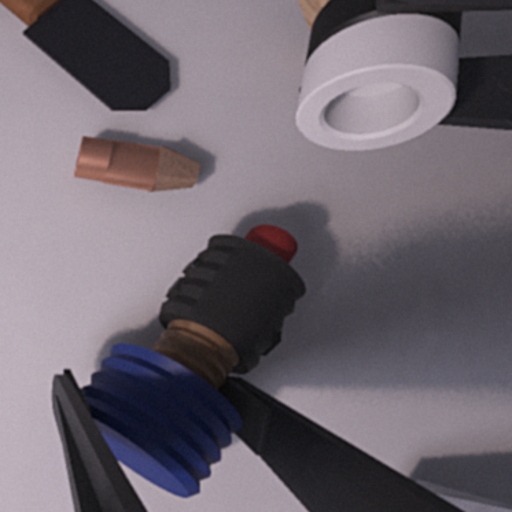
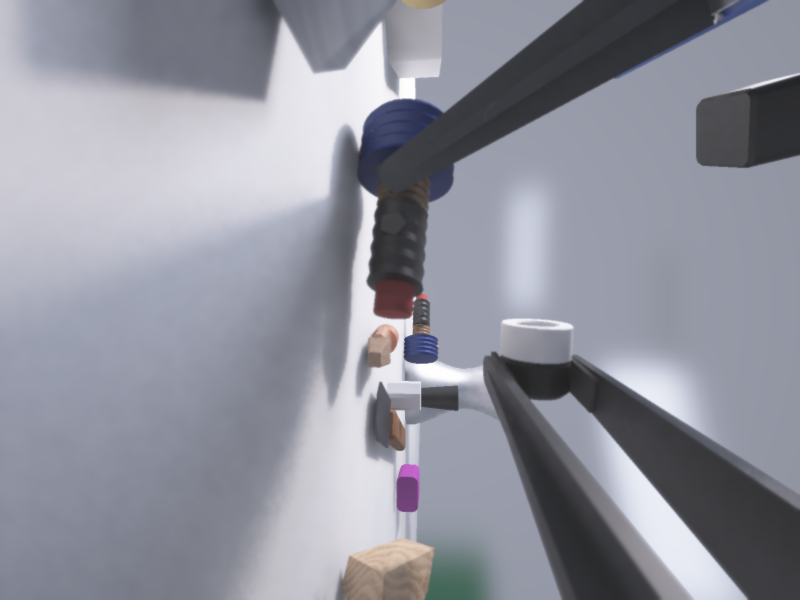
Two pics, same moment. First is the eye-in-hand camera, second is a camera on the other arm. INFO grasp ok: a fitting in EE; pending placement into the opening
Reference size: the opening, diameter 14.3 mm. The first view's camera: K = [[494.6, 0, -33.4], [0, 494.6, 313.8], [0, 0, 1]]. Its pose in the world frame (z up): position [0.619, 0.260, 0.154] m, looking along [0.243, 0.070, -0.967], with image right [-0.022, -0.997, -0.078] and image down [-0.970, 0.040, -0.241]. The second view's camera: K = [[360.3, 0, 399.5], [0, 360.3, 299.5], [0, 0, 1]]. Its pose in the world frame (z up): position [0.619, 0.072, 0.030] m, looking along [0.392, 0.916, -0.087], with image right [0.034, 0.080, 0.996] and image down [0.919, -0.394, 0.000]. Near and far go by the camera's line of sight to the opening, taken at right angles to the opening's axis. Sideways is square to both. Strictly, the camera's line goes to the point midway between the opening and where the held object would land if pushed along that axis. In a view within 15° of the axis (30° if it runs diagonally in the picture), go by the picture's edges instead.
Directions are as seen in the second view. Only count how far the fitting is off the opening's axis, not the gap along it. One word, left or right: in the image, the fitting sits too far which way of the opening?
left
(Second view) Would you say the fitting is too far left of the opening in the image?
Yes
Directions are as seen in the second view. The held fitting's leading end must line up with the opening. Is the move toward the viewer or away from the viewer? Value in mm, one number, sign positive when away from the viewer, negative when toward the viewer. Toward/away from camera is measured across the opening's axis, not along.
12.5
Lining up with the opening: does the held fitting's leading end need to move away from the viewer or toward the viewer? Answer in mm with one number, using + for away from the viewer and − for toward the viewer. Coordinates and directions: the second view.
12.5
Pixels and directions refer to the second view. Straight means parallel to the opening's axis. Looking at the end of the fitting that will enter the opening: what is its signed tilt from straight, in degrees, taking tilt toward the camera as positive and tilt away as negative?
21.4°
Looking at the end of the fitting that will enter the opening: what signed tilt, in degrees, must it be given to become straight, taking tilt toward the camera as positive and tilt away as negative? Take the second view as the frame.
-21.4°
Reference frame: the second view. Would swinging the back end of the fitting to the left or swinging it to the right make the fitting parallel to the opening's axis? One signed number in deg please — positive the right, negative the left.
0.0
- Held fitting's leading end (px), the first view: [273, 240]
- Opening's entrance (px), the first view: [369, 113]
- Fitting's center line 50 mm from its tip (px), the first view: [178, 377]
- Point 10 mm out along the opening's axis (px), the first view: [363, 157]
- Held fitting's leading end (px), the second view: [392, 315]
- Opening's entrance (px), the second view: [536, 323]
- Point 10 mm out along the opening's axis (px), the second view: [537, 294]
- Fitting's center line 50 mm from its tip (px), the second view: [404, 187]
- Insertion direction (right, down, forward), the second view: [-0.02, 1.00, 0.08]
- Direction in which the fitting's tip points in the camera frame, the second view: [-0.08, 0.96, -0.28]
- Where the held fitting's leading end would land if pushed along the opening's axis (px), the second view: [392, 322]
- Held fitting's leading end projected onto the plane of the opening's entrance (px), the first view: [274, 232]
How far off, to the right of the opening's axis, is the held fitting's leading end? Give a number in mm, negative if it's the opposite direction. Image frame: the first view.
-14.4
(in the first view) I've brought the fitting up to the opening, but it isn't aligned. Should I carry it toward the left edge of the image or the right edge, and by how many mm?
The right edge, 14.4 mm
